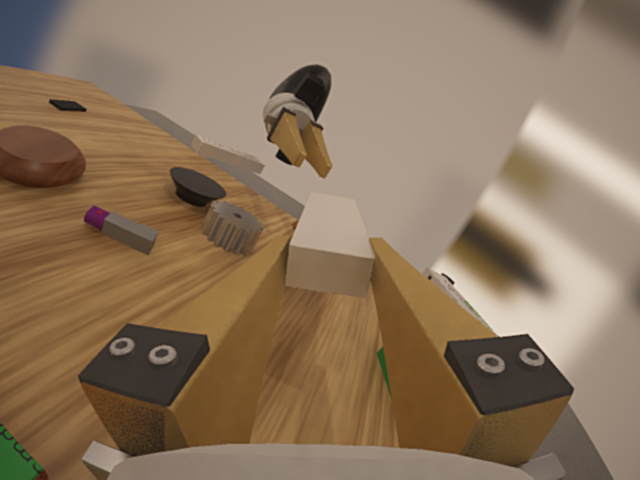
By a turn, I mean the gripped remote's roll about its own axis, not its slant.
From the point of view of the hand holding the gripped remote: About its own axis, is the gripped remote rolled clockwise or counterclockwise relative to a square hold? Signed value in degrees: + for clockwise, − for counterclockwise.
+8
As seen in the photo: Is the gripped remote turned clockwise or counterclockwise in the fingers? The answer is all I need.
Clockwise
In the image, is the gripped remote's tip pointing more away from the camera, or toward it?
Away
